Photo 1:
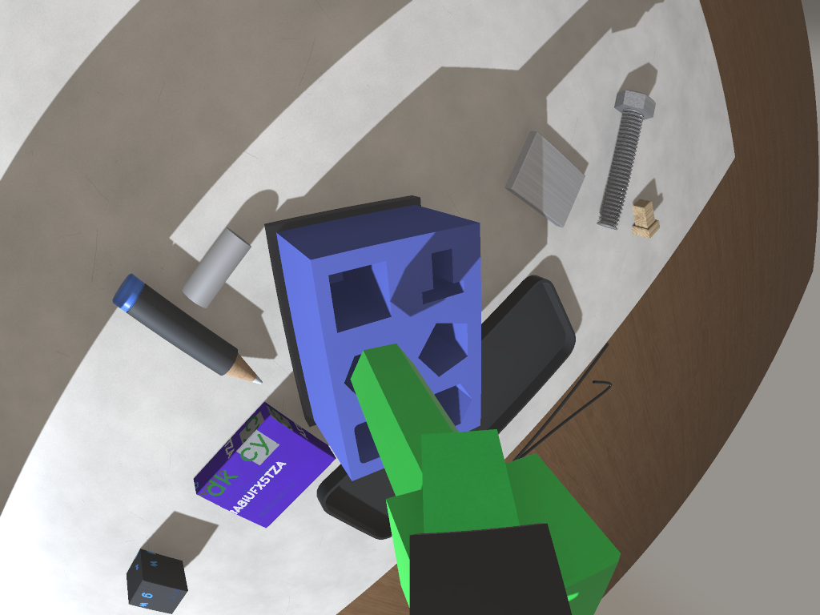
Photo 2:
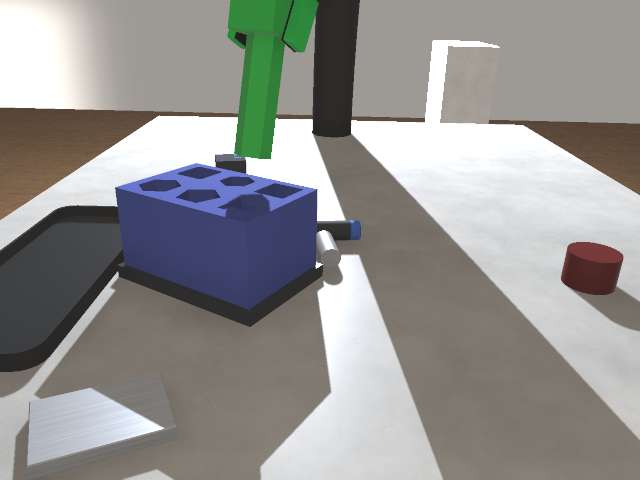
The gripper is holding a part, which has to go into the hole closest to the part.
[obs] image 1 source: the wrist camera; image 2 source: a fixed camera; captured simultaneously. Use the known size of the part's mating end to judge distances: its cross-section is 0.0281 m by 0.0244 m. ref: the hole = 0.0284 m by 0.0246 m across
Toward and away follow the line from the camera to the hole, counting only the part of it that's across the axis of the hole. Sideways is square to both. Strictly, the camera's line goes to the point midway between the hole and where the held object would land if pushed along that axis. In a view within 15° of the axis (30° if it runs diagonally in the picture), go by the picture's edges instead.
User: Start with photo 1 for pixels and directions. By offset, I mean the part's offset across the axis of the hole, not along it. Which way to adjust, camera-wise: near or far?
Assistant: Far.

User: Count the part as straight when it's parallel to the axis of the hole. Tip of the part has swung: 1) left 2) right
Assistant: 2

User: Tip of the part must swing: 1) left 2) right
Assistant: 1

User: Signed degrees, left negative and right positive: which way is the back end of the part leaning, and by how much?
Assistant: -9.8°
